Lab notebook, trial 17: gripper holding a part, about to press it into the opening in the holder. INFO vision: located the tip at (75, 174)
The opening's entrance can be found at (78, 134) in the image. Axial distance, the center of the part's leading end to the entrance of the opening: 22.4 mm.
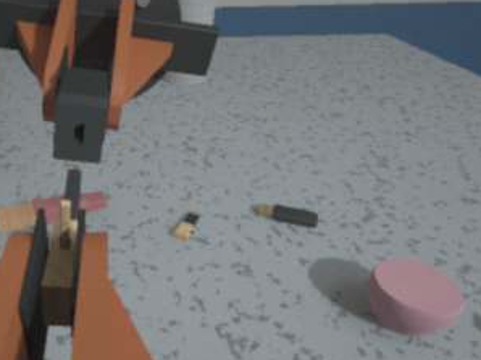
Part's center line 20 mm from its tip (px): (68, 233)
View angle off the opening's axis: 32 degrees
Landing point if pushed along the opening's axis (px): (81, 126)

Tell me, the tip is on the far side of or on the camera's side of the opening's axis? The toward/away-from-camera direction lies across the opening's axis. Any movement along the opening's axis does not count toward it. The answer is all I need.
Camera's side

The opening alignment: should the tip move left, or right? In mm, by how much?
0 mm
